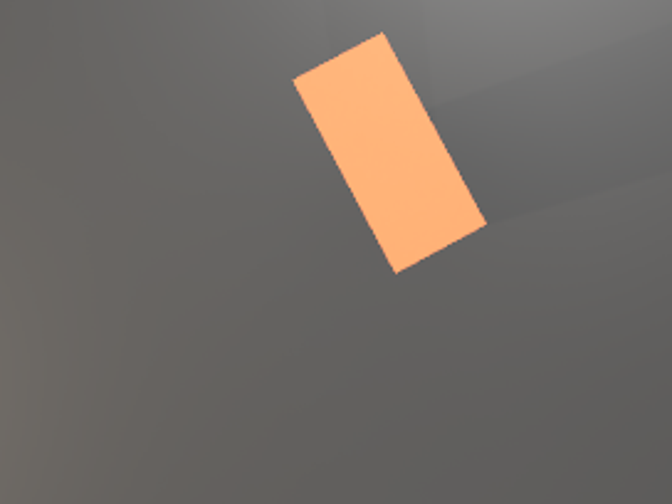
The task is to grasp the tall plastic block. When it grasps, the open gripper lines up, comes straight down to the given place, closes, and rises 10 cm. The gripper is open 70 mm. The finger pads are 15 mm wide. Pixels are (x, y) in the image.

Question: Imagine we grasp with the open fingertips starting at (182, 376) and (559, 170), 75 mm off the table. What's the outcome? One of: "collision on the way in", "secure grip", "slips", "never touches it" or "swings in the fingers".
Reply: secure grip
